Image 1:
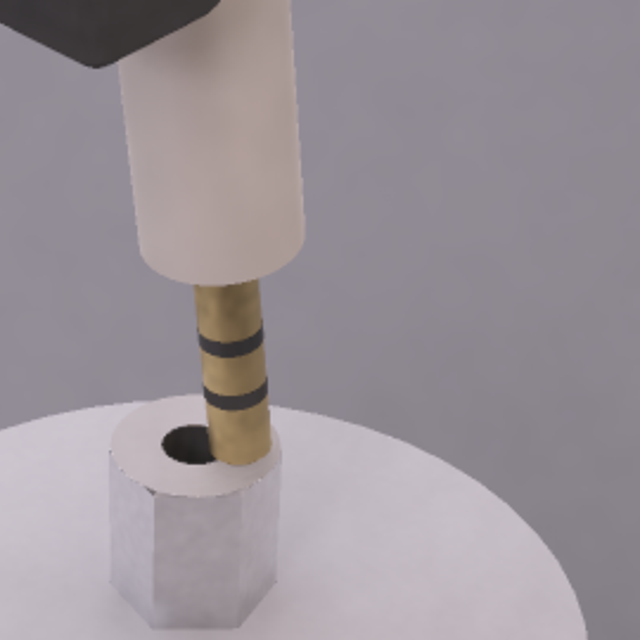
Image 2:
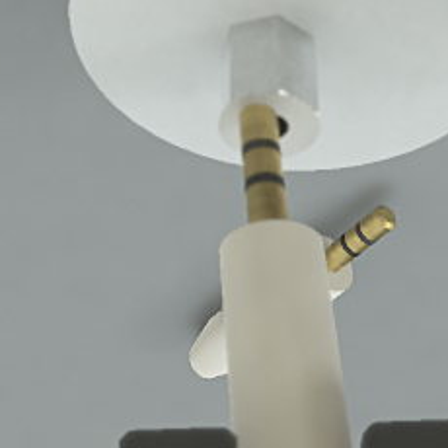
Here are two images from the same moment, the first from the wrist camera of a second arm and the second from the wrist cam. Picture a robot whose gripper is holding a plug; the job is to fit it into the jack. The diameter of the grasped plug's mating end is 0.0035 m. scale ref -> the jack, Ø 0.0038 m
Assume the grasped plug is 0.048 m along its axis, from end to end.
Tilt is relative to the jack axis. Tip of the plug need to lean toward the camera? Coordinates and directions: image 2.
No
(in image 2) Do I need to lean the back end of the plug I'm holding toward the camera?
Yes.
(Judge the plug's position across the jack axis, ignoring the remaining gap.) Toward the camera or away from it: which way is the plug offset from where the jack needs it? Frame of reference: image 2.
Toward
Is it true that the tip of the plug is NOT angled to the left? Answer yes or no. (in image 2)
no
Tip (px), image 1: (241, 452)
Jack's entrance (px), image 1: (195, 445)
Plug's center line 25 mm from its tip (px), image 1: (204, 47)
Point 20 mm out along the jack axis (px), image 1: (200, 126)
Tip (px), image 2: (256, 111)
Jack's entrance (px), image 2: (269, 126)
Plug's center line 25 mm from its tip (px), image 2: (285, 379)
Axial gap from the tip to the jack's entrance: 0.3 mm
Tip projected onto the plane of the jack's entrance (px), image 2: (256, 108)
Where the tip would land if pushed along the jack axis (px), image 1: (241, 456)
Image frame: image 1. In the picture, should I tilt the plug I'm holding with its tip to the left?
Yes
